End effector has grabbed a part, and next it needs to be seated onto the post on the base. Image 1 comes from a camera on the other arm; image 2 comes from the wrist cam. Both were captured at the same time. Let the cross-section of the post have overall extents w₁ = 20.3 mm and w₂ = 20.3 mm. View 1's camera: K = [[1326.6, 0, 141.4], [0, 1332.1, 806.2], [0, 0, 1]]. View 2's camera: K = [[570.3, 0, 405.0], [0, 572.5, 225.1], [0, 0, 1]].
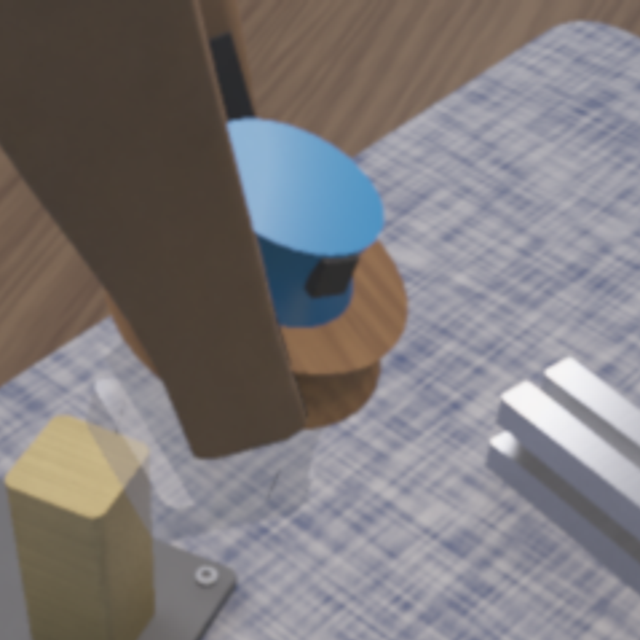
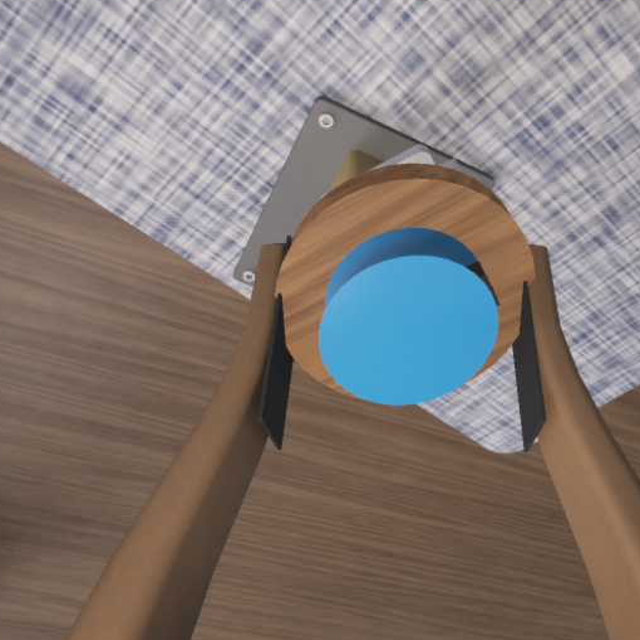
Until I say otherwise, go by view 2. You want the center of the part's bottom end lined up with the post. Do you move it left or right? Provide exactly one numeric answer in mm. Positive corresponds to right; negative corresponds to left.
-8.7

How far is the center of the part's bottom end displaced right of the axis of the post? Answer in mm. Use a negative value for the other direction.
8.7

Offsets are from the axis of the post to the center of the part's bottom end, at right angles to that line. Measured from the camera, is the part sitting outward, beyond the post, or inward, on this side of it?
Inward

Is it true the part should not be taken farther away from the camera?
No

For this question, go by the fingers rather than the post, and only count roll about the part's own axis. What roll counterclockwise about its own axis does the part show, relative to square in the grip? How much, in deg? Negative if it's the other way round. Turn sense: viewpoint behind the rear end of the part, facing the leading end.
28

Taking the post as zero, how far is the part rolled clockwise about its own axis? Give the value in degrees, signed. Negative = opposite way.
34

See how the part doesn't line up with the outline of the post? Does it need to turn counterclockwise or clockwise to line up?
counterclockwise

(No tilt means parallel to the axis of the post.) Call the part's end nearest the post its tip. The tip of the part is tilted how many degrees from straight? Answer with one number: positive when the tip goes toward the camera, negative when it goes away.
-15°

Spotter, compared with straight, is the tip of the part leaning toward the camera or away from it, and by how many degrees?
Away from the camera, 15°
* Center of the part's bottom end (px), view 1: (192, 465)
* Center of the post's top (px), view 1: (77, 464)
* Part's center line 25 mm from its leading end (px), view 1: (234, 348)
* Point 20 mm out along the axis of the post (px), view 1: (68, 374)
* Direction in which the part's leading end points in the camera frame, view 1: [-0.23, 0.51, 0.83]
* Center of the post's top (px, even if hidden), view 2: (365, 266)
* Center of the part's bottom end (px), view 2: (398, 220)
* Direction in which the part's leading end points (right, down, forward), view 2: [-0.04, -0.34, 0.94]
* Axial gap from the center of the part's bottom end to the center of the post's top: 7.8 mm
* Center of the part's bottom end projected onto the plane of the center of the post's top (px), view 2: (397, 203)
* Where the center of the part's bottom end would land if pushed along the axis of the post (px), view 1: (192, 499)
